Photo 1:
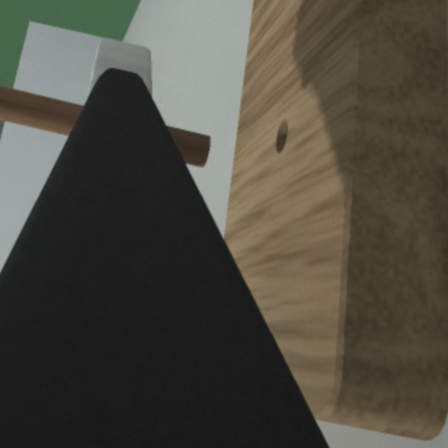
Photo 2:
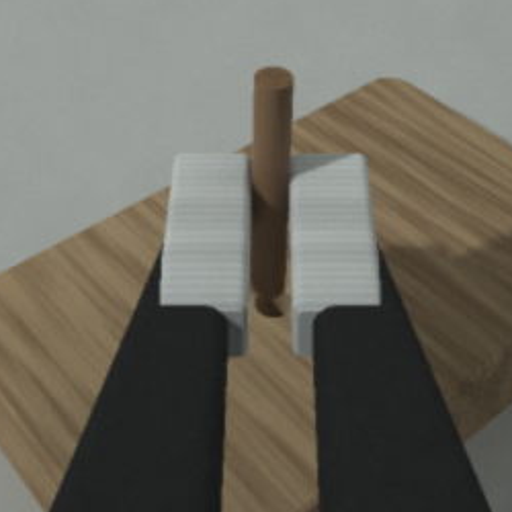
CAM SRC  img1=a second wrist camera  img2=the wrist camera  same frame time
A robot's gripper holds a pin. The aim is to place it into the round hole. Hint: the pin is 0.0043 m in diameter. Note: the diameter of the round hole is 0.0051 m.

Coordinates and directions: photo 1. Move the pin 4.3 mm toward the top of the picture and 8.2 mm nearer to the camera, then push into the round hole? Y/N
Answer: No. That move goes the wrong way. Shift the pin 4.3 mm toward the top of the picture and 8.2 mm further from the camera. Then push it straight in.

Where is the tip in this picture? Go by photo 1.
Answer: (206, 151)

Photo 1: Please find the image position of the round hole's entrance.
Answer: (281, 136)

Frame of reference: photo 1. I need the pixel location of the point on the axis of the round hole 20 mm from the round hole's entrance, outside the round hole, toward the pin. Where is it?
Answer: (148, 107)

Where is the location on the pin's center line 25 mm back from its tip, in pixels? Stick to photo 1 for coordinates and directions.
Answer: (20, 107)

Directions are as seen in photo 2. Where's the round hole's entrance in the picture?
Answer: (273, 302)

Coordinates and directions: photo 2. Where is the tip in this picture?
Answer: (267, 285)

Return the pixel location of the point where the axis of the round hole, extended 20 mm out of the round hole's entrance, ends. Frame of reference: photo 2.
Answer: (274, 181)

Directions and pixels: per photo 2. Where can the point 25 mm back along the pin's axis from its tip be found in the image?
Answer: (272, 112)

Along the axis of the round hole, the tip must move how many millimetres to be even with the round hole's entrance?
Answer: 12.1 mm

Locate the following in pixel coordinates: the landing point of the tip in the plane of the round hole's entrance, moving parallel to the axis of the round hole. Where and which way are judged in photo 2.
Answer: (267, 359)

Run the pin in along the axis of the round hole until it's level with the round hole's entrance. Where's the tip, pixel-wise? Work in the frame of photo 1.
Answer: (293, 170)
